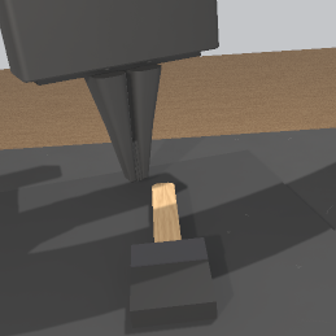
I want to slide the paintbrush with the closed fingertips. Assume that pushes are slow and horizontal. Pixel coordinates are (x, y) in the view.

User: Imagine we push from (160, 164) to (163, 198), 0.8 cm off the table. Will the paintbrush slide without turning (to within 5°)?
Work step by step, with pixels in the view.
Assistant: In the view, it goes mostly down.
The center of mass is at (168, 252).
The push's line passes through the center of mass.
Pushing down, through the center of mass, slides it with almost no turn.
Answer: Yes.
